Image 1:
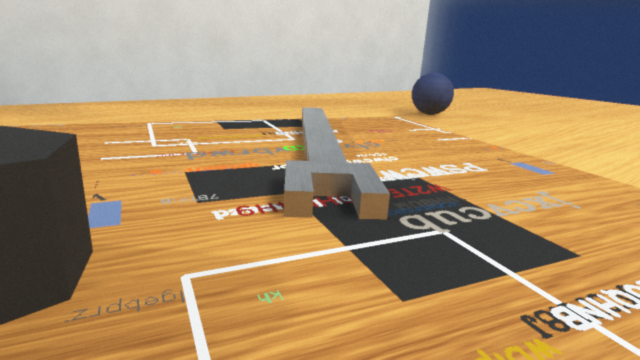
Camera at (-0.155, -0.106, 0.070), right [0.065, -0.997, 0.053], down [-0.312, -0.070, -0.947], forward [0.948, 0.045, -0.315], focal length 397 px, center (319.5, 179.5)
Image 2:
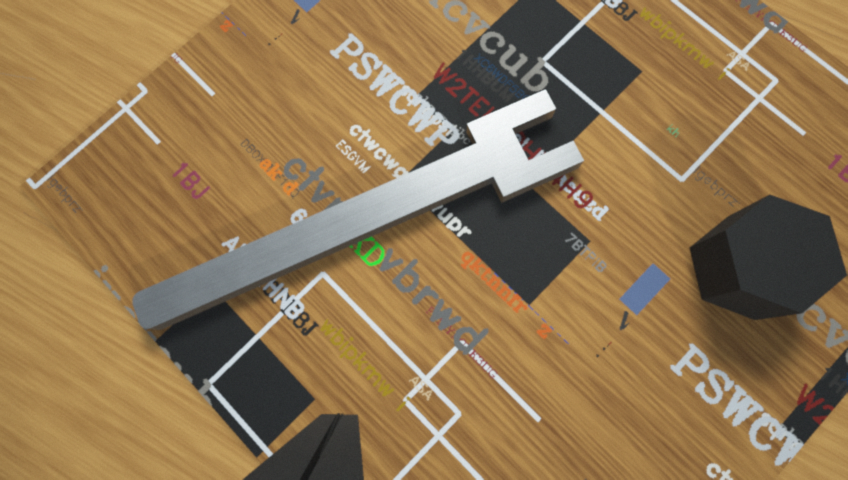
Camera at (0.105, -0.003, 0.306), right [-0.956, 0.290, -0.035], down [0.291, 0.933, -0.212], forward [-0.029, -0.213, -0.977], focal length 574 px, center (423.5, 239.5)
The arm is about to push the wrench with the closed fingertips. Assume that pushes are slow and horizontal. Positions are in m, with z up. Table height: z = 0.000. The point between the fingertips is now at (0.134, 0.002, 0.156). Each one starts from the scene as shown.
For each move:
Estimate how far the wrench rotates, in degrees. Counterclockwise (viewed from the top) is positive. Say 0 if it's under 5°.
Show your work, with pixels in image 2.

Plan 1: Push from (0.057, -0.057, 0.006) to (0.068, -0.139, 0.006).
Center of mass: (376, 211)
Path: (499, 239) to (435, 109)
Looking along the push, its line passes 0.054 m right of the center of mass.
Pushing on the right turns it counterclockwise.
Answer: 22

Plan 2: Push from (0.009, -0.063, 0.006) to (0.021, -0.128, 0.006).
Center of mass: (376, 211)
Path: (582, 203) to (521, 103)
Looking along the push, its line passes 0.100 m right of the center of mass.
Pushing on the right turns it counterclockwise.
Answer: 18

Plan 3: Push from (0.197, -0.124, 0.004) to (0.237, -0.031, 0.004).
Center of mass: (376, 211)
Path: (220, 200) to (184, 388)
Looking along the push, its line passes 0.087 m right of the center of mass.
Pushing on the right turns it counterclockwise.
Answer: 19
